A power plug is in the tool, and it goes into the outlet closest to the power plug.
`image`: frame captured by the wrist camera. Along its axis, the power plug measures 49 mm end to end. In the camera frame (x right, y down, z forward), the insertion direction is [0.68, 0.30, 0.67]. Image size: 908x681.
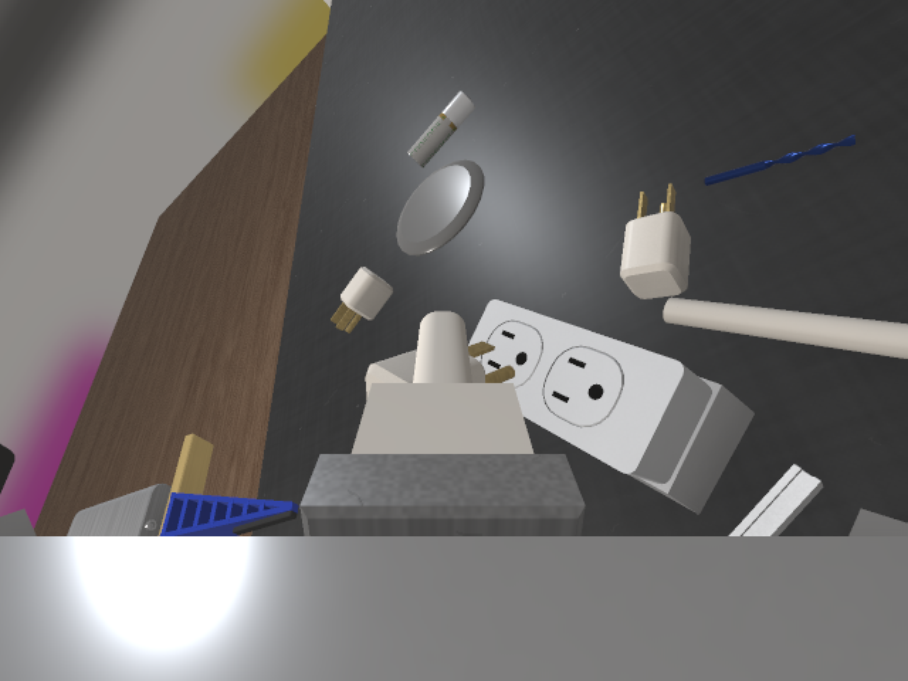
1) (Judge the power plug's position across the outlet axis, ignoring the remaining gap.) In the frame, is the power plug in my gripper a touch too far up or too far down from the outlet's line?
down
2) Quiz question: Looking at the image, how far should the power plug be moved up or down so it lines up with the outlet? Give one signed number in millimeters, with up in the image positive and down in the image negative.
+5.9 mm
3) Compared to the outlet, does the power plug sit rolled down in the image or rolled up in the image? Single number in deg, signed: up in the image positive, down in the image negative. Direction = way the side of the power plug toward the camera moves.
0
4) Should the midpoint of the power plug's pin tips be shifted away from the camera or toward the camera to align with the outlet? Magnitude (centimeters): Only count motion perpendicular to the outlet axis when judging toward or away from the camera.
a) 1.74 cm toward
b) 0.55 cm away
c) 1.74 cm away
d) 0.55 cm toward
b
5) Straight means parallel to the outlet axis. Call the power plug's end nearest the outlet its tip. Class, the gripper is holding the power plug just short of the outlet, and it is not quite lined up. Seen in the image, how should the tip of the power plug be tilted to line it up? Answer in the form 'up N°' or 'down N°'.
down 33°
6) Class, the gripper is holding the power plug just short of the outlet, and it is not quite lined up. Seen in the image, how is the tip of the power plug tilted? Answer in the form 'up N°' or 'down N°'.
up 33°
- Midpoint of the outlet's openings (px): (510, 353)
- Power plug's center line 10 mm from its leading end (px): (478, 373)
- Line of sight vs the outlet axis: 41°
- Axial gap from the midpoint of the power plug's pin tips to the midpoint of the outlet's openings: 0.91 cm
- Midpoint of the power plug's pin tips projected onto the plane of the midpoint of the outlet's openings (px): (513, 372)
